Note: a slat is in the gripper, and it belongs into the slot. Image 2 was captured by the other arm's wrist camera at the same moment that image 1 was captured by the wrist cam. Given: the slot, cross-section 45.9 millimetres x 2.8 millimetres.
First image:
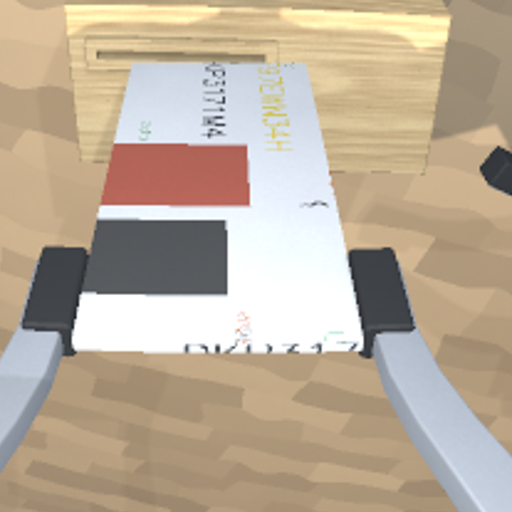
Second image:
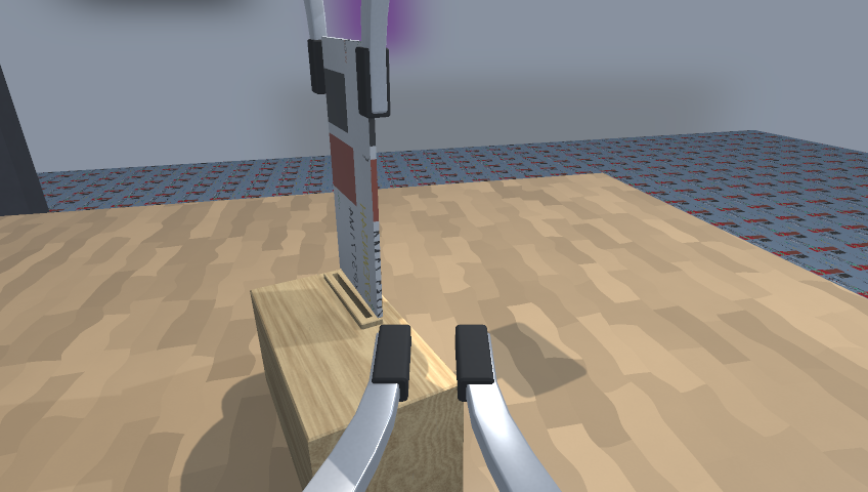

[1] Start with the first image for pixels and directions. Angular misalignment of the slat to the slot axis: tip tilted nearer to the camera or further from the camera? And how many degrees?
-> further, 0.9°

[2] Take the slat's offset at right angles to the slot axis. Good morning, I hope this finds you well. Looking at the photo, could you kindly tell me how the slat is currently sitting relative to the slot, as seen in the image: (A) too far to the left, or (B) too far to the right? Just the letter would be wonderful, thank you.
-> B

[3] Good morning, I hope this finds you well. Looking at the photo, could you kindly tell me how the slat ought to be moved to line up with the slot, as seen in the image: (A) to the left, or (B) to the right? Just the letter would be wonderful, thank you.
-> A

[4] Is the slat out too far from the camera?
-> No

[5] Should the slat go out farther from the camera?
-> Yes

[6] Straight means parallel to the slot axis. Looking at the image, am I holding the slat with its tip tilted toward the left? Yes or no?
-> Yes

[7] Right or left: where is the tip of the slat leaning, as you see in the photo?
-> left
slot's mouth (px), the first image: (180, 57)
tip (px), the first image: (219, 66)
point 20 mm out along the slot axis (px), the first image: (171, 93)
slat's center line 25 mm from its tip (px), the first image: (218, 114)
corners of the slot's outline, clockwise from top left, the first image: (96, 50), (265, 54), (265, 64), (97, 59)
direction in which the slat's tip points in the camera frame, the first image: [0.00, -0.51, 0.86]
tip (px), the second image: (359, 290)
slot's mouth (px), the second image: (350, 293)
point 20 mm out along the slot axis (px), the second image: (346, 251)
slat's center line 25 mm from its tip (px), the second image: (356, 235)
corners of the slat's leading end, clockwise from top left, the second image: (339, 268), (344, 267), (382, 317), (377, 318)
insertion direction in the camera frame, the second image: [0.02, 0.93, 0.37]
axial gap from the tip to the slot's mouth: 6 mm
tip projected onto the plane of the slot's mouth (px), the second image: (360, 303)
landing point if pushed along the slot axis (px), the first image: (220, 55)

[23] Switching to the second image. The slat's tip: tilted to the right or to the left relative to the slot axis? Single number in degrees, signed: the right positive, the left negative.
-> -1.3
